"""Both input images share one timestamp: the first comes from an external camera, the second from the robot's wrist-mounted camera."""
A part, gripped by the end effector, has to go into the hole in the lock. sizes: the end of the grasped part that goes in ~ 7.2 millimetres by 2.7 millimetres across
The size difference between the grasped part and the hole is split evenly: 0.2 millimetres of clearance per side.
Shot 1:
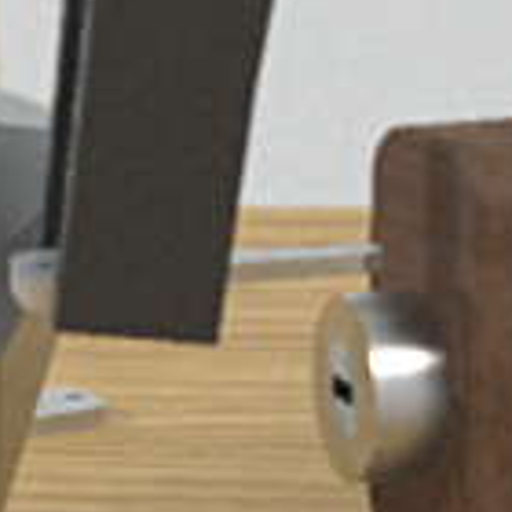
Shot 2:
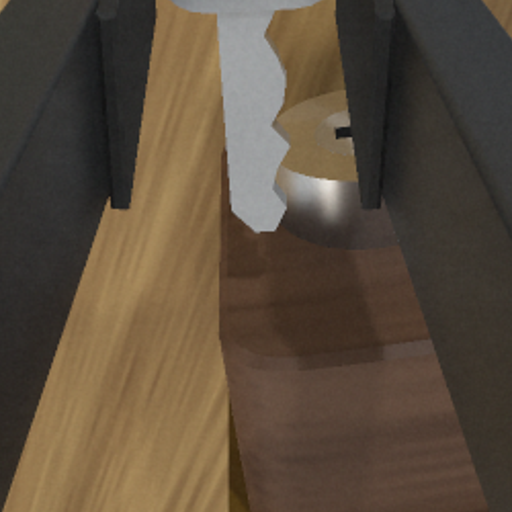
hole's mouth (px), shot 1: (342, 390)
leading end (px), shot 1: (378, 256)
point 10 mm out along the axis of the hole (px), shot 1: (272, 396)
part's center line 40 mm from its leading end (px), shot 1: (65, 279)
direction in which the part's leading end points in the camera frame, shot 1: [0.99, -0.09, 0.11]
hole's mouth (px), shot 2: (364, 130)
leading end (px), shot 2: (265, 225)
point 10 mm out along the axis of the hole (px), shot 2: (357, 61)
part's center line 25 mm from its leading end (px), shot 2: (252, 23)
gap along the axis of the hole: 0 mm
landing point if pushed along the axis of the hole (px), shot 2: (265, 226)
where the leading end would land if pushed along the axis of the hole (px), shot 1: (380, 256)
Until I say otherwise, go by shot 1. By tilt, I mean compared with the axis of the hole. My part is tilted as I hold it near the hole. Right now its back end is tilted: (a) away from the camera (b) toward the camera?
a
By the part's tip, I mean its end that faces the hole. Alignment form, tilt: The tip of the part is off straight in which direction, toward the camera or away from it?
The tip is off straight by 3° toward the camera.
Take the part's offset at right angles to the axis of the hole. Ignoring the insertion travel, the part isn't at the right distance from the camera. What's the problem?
It's too close to the camera.
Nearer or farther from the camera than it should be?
nearer
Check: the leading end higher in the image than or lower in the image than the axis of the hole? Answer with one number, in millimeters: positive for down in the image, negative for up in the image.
-17
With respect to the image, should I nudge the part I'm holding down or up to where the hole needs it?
down
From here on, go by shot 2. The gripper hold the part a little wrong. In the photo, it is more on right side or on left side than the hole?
Left side
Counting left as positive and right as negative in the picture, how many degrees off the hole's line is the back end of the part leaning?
-4°
